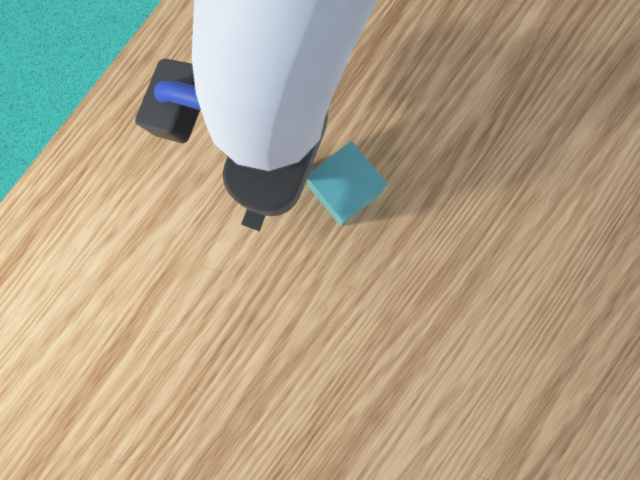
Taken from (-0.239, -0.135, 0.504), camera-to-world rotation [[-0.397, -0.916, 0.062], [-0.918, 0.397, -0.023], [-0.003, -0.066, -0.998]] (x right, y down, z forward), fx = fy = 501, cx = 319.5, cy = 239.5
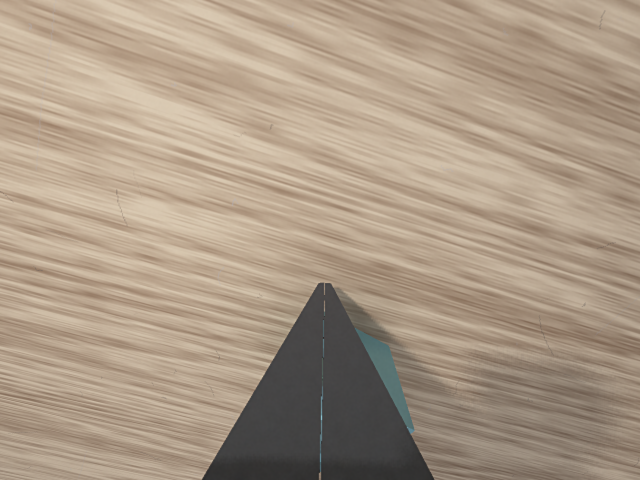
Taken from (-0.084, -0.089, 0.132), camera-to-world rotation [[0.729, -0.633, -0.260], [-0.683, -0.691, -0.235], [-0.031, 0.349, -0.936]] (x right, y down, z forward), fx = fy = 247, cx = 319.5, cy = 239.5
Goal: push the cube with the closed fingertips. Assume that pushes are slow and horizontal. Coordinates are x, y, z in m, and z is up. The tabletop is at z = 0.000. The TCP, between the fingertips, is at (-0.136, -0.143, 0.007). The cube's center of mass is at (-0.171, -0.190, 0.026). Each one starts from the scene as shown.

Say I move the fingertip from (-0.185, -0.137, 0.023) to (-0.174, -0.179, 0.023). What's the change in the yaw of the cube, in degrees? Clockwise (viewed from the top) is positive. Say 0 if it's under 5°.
0

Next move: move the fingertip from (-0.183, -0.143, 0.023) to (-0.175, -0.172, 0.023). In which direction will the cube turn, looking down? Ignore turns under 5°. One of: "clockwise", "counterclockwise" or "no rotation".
no rotation

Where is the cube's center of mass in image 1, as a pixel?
(345, 185)

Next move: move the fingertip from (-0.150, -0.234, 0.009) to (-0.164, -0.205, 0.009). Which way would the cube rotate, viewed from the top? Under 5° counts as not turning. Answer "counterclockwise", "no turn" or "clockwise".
no turn

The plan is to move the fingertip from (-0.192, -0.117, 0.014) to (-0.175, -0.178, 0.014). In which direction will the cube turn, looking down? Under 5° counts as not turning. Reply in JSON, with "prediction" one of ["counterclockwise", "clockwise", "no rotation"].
{"prediction": "no rotation"}
